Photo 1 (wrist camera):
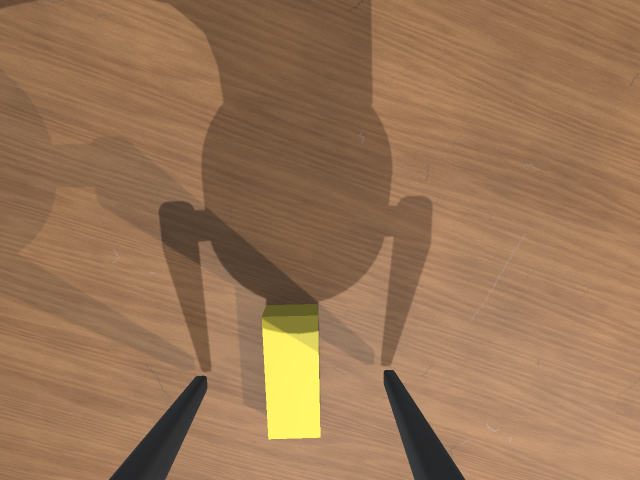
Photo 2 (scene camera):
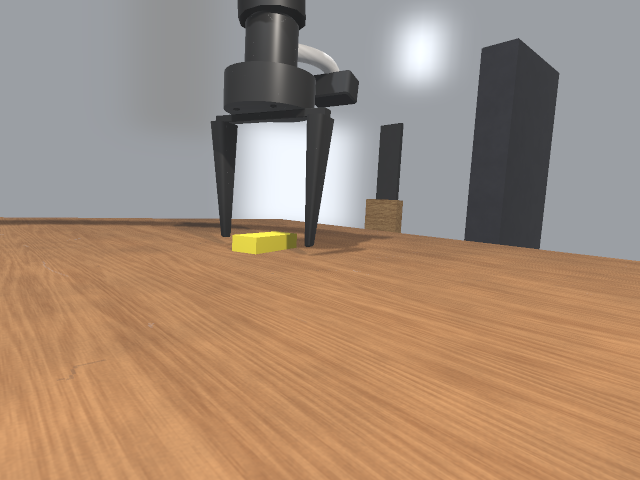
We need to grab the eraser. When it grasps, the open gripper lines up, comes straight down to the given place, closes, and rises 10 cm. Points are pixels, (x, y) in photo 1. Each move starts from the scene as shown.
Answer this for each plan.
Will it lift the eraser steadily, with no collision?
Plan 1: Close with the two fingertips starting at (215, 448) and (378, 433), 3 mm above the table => No
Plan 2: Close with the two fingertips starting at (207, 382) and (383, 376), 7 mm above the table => Yes
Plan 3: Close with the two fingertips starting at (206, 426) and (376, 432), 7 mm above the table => Yes
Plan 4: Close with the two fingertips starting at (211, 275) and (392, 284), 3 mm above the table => No
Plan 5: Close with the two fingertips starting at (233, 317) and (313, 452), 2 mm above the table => No
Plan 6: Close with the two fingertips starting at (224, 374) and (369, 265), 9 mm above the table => No
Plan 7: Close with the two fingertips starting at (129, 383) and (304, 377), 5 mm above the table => No
